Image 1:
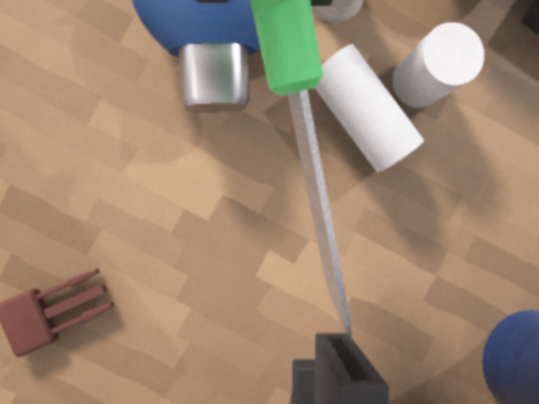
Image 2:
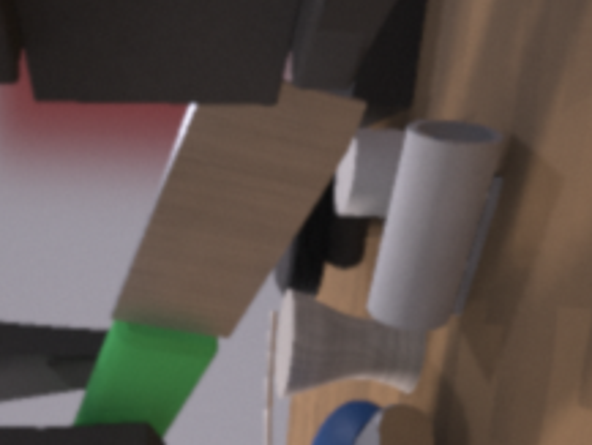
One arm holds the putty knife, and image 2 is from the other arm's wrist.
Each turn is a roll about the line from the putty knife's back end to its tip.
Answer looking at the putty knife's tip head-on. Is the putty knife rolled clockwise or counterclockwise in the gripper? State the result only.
clockwise

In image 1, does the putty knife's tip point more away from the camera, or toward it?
away

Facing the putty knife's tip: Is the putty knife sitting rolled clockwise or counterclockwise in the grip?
clockwise
